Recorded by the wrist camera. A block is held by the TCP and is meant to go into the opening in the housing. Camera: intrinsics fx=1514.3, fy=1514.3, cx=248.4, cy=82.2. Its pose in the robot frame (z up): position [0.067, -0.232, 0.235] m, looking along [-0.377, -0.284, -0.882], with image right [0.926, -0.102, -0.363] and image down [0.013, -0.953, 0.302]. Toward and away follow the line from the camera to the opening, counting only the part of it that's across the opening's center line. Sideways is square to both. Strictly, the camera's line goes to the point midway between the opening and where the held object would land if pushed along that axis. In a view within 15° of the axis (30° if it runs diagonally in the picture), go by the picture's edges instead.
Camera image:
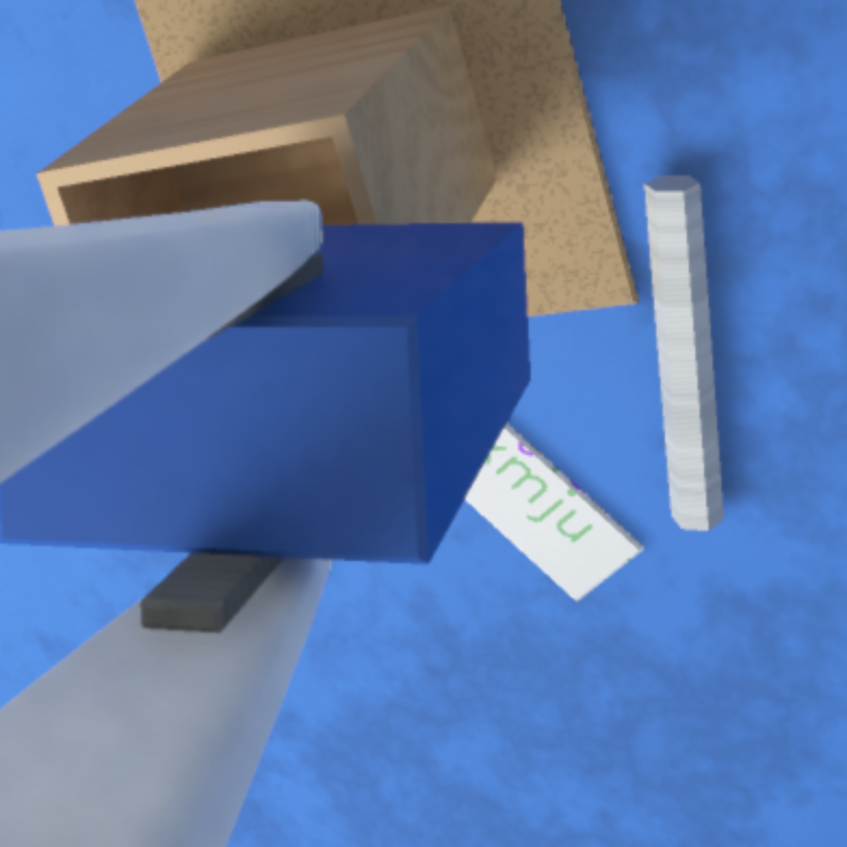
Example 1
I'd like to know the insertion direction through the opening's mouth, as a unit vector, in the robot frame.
[0.00, 0.00, -1.00]
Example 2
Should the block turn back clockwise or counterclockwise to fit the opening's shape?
counterclockwise
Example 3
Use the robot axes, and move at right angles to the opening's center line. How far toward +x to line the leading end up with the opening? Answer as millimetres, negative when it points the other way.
-25.5
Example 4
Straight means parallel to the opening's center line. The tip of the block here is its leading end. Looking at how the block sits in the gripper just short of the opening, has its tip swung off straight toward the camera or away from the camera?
Its tip has swung 16° away from the camera.
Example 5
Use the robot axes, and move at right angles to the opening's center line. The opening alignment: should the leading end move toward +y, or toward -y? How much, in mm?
3.4 mm +y
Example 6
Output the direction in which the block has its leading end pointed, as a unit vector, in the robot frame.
[-0.09, -0.28, -0.95]
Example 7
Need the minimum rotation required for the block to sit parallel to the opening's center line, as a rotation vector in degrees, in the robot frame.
[17, -5, 0]
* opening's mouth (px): [215, 247]
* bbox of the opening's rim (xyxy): [56, 136, 384, 346]
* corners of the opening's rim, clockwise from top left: [56, 187], [331, 136], [384, 311], [111, 346]
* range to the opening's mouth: 21.3 cm
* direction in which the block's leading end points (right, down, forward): [0.29, -0.02, 0.96]
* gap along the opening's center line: 6.0 mm
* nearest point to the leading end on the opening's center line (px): [198, 264]
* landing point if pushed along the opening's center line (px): [393, 281]
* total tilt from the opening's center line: 17°
